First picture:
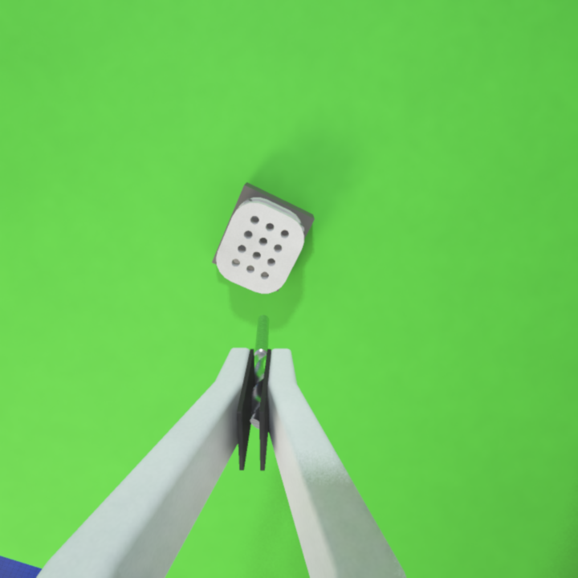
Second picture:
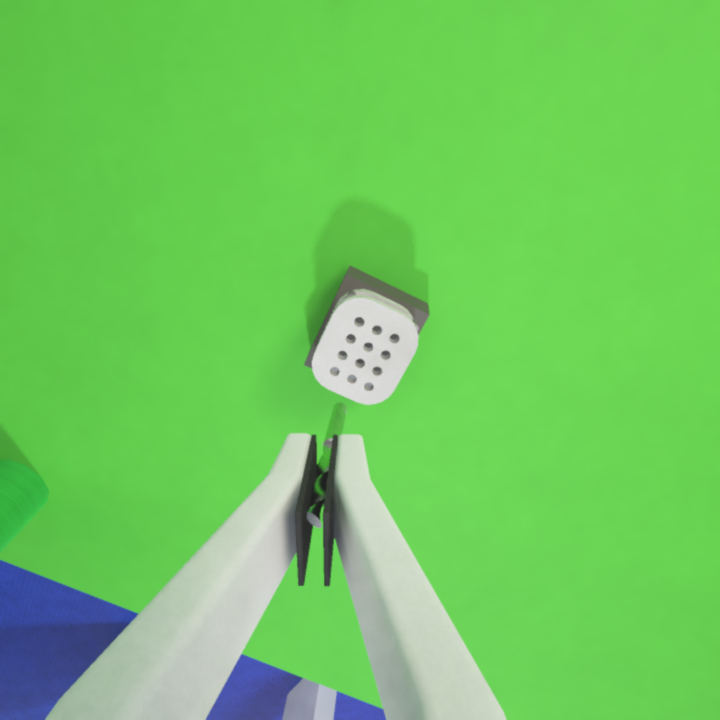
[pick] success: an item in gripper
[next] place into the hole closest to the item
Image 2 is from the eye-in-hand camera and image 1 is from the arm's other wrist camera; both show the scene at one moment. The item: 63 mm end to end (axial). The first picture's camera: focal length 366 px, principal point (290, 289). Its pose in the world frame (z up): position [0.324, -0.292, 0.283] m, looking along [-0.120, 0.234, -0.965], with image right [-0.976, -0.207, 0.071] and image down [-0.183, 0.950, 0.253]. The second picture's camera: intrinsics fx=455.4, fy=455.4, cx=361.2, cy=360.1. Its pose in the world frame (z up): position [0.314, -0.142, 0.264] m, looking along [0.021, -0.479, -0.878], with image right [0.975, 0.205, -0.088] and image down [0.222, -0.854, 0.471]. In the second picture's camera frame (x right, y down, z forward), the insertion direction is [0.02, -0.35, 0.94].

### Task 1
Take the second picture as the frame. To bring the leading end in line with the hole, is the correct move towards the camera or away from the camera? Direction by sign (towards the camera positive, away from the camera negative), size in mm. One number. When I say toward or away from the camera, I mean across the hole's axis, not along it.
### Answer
0.1

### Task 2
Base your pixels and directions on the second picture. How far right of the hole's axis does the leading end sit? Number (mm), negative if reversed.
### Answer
0.0

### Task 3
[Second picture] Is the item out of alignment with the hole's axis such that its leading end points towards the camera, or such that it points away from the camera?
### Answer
Away

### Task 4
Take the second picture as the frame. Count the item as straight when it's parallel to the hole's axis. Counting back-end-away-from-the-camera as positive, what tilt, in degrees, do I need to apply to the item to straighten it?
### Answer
2 degrees

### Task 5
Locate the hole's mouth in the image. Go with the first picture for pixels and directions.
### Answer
(271, 262)

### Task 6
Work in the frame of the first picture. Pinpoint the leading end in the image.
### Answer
(263, 319)

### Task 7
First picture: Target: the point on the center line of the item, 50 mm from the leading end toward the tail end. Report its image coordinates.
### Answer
(258, 394)

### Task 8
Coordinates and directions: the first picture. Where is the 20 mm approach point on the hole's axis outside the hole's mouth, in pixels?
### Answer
(269, 272)

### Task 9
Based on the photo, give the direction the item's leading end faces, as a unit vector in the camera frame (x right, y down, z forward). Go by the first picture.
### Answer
[-0.04, -0.41, 0.91]

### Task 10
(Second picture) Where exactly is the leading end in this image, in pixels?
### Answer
(340, 408)

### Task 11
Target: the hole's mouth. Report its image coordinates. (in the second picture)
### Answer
(350, 339)

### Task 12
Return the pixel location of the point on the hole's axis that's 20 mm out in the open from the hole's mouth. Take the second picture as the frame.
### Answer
(348, 351)

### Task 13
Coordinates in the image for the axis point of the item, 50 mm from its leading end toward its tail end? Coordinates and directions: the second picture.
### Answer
(321, 487)

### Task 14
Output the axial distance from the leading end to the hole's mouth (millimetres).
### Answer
82.9 mm

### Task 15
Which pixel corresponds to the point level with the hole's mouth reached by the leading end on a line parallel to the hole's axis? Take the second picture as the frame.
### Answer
(350, 339)

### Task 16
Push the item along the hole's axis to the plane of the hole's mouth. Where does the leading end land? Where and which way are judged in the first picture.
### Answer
(271, 262)
